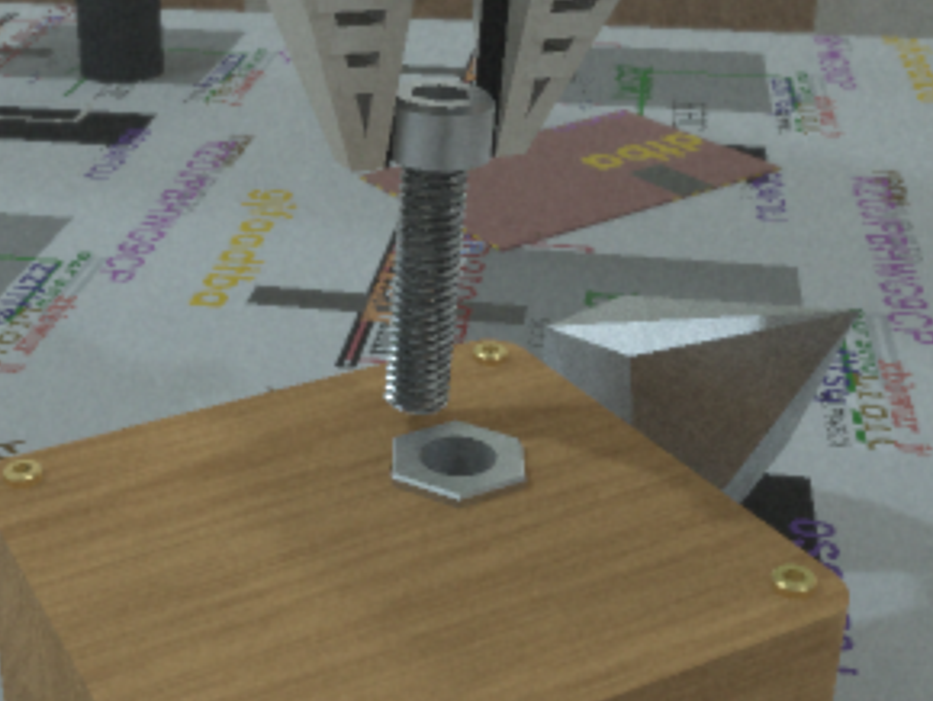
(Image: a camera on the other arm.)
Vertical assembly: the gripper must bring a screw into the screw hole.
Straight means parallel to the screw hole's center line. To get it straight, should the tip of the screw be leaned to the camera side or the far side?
Lean it 2° to the far side.
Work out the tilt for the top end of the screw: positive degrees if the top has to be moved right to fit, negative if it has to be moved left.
-3°
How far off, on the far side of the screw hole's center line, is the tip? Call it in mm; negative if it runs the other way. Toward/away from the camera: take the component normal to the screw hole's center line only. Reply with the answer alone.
+9.6
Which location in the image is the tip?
(416, 400)
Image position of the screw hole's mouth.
(457, 455)
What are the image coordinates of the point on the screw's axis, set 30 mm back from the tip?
(434, 167)
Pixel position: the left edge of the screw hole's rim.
(418, 454)
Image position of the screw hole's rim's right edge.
(496, 457)
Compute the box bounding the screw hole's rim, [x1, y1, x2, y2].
[419, 436, 496, 476]
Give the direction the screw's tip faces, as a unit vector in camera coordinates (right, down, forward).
[-0.04, 0.91, 0.41]
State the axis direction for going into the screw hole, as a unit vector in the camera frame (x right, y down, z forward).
[0.02, 0.90, 0.44]
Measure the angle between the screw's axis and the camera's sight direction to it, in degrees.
63°
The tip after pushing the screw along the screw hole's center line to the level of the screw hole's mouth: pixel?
(416, 414)
